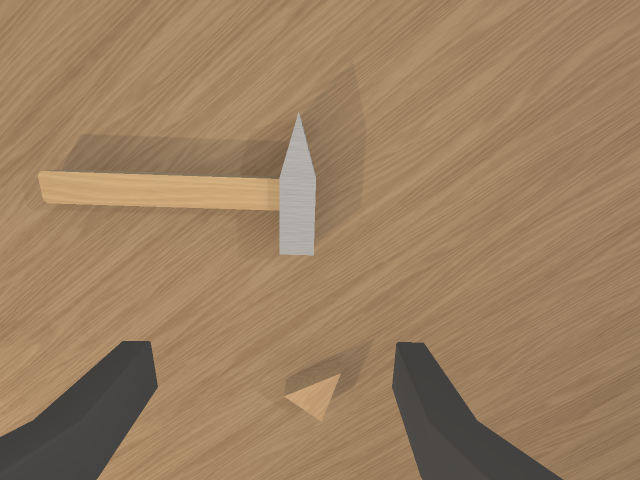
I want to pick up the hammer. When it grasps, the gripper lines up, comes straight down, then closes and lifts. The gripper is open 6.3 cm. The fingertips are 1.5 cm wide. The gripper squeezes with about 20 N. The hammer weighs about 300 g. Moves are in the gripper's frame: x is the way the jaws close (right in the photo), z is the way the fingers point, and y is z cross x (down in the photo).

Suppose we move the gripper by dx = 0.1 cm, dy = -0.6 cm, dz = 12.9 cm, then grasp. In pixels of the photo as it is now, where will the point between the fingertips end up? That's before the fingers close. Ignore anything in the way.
(301, 225)

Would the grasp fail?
No

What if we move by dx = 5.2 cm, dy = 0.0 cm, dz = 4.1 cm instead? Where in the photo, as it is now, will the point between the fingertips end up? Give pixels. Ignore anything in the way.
(421, 296)

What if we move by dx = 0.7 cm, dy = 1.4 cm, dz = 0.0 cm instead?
(302, 409)

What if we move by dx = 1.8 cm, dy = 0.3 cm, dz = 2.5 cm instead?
(335, 324)

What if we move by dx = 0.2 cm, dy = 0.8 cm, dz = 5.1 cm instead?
(294, 301)
